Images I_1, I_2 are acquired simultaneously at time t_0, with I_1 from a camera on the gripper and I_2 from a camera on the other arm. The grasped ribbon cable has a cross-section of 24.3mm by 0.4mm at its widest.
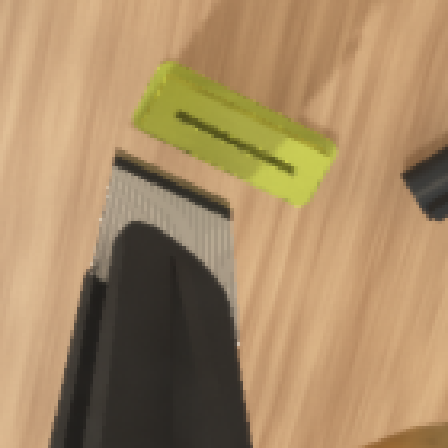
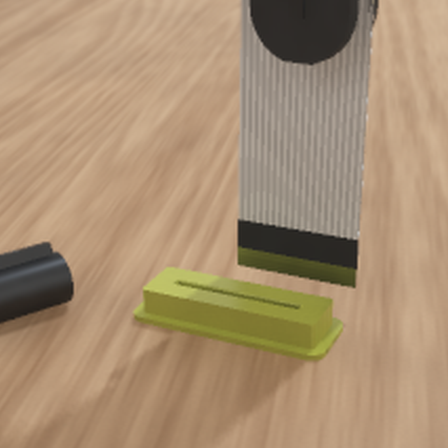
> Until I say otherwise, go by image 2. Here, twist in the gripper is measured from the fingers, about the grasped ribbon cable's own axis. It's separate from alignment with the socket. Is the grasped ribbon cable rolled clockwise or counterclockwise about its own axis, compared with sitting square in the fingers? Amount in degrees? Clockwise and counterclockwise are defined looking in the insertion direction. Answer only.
counterclockwise, 12.5°
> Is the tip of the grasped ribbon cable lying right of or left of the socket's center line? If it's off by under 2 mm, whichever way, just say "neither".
right
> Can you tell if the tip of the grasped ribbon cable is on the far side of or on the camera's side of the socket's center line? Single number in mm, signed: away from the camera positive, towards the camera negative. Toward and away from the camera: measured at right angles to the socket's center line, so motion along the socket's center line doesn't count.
7.5
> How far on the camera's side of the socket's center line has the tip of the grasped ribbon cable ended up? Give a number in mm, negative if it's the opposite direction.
-7.5
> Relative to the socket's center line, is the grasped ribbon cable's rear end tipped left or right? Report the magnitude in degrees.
right, 0.9°
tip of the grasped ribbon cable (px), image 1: [173, 175]
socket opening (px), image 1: [236, 143]
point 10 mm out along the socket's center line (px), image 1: [238, 160]
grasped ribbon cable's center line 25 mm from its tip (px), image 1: [170, 224]
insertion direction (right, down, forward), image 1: [0.01, -0.30, 0.95]
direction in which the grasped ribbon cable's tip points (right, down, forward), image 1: [0.02, -0.30, 0.95]
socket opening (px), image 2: [236, 293]
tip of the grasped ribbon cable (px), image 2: [295, 275]
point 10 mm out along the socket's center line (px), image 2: [236, 246]
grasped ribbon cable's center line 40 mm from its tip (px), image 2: [302, 76]
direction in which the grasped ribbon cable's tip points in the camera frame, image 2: [0.01, 0.93, 0.37]
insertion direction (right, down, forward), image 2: [0.03, 0.93, 0.37]
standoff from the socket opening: 0.3 mm
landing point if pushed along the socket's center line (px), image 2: [295, 277]
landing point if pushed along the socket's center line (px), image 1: [173, 175]
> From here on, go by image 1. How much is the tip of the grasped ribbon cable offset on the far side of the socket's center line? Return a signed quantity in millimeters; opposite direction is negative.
5.7
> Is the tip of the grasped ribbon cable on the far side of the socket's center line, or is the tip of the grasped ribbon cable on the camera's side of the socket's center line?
far side
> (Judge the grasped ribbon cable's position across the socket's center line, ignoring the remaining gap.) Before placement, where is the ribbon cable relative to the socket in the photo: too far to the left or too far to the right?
It's too far to the left.
